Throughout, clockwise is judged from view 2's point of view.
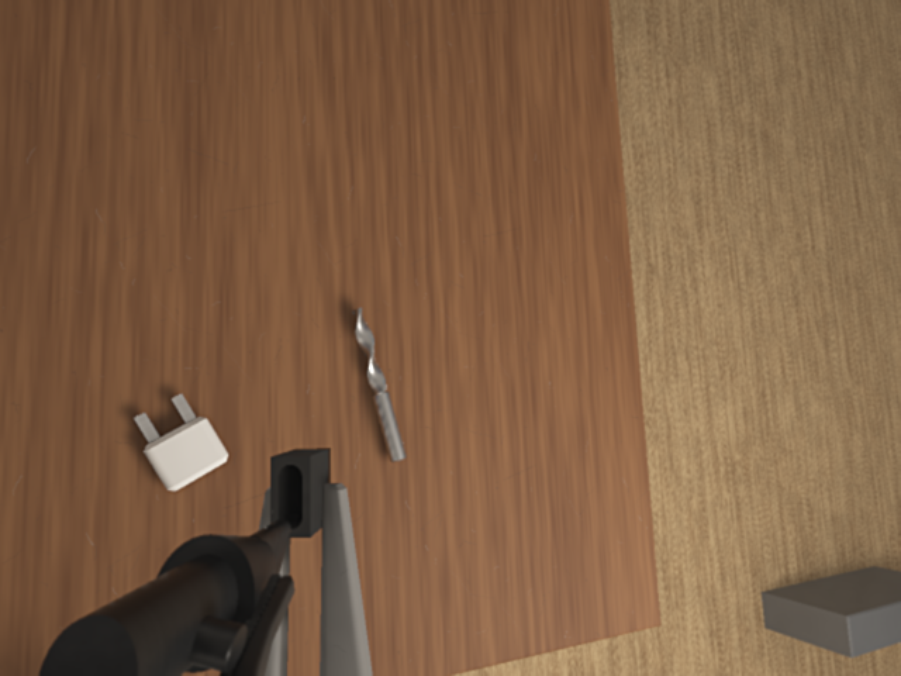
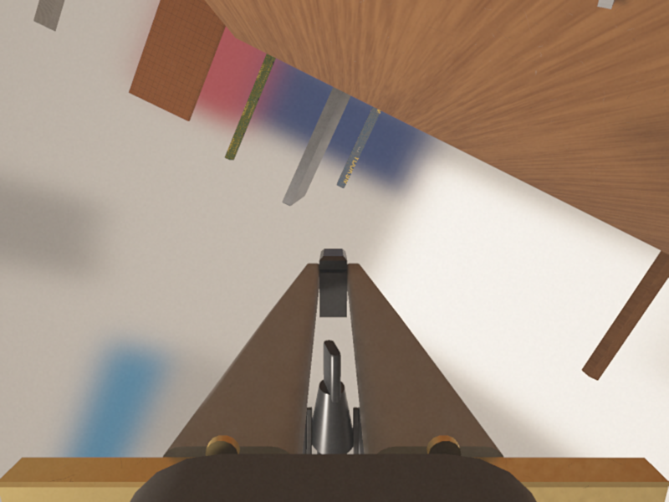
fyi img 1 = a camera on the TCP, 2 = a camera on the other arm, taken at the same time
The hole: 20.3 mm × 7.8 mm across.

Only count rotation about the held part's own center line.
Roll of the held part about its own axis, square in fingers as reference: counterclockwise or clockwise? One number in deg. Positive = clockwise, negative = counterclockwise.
-14
